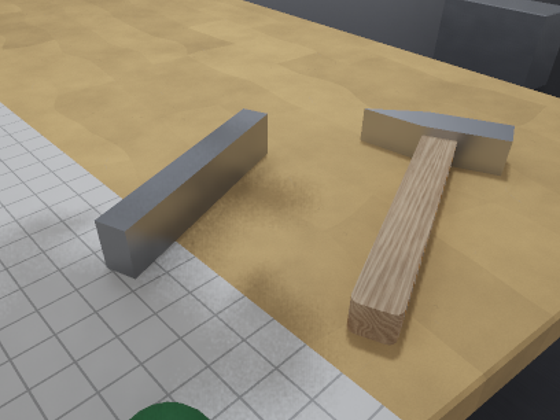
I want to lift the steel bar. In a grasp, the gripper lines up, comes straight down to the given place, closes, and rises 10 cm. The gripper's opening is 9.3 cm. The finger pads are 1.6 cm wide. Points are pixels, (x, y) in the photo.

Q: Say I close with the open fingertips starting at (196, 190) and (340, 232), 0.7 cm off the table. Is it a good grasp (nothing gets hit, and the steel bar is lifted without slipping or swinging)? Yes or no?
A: No
